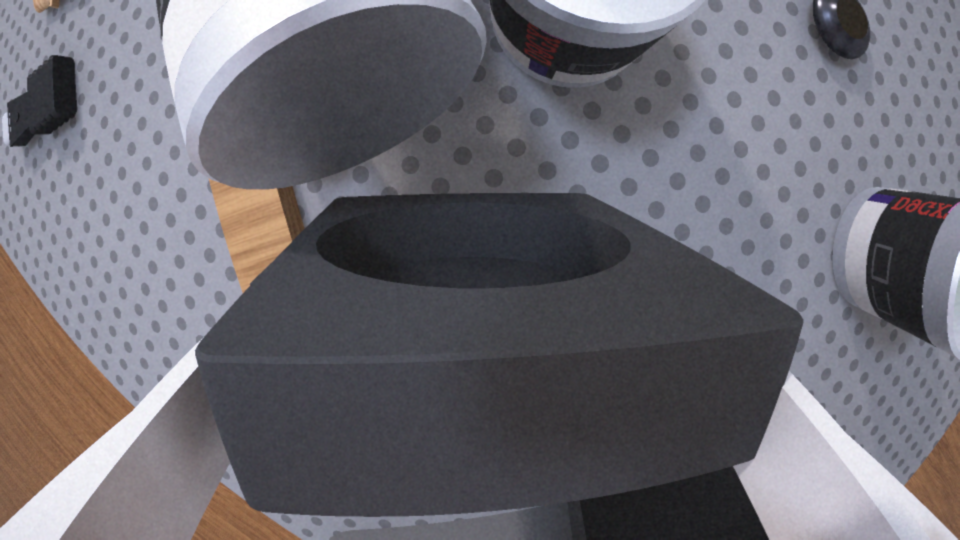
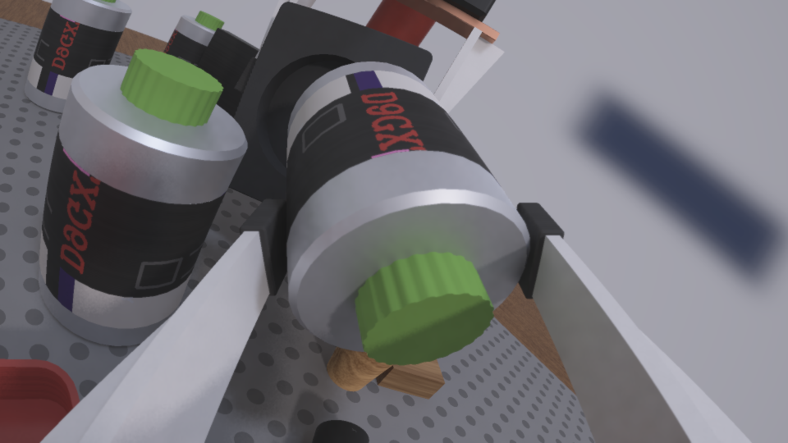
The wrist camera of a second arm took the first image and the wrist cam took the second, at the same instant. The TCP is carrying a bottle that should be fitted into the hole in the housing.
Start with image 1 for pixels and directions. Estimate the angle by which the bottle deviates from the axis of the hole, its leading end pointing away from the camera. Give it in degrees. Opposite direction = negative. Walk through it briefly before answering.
If it were straight, the bottle would be seen about 91° from end-on
It's seen about 117° from end-on
Its tail end leans 117 - 91 = 26° away from the camera, so its leading end points towards the camera
Answer: -26
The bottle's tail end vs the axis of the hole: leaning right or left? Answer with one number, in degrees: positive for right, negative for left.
-23
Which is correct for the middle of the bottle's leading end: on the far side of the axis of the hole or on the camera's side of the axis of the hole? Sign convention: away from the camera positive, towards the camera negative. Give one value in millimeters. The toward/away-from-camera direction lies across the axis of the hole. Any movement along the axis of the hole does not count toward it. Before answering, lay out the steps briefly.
Image 1: leading end at (346, 112), hole at (473, 231)
Image 2: leading end at (365, 133), hole at (319, 119)
Let g be the gap along the axis, d the offset away from image 1's camera, and s the offset to the right in image 1
s ≈ -26.4 mm
In image 1 it looks 24.2 mm out along the axis: 0.97 g + 0.25 d + 0.03 s = 24.2
In image 2 it looks -0.3 mm across the axis (down is positive): 1.0 d - 0.06 s = -0.3
Solving: g = 26.3 mm, d = -1.9 mm
Answer: -1.9
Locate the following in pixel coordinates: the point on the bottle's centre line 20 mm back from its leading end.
(315, 42)
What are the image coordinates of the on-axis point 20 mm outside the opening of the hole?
(474, 139)
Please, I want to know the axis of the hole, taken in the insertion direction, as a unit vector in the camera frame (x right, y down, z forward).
[-0.01, 0.95, 0.32]
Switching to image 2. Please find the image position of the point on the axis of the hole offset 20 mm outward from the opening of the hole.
(310, 117)
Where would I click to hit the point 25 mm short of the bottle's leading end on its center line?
(375, 165)
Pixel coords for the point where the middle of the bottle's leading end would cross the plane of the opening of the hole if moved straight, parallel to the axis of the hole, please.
(369, 134)
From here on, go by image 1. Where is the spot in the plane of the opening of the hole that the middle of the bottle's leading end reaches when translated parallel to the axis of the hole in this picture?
(352, 237)
